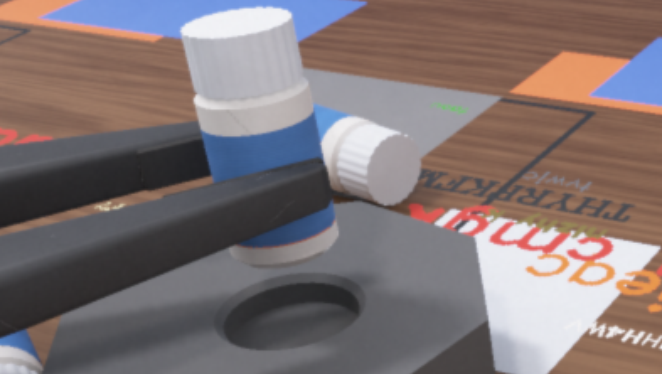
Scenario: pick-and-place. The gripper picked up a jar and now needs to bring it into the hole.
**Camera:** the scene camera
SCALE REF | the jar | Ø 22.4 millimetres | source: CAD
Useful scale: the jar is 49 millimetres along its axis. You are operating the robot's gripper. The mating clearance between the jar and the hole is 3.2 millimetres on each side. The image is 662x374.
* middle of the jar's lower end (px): (286, 250)
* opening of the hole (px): (290, 309)
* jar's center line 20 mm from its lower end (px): (267, 161)
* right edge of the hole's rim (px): (357, 296)
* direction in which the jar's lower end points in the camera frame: [0.07, 0.89, 0.45]
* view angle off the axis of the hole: 60 degrees
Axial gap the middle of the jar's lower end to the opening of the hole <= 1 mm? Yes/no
no
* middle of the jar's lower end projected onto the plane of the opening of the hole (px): (298, 307)
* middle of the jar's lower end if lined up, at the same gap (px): (278, 252)
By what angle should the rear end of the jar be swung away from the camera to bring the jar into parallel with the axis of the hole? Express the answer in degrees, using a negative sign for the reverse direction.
-5
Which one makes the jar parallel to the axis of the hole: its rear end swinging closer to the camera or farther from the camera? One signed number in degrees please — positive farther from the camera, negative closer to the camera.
-5
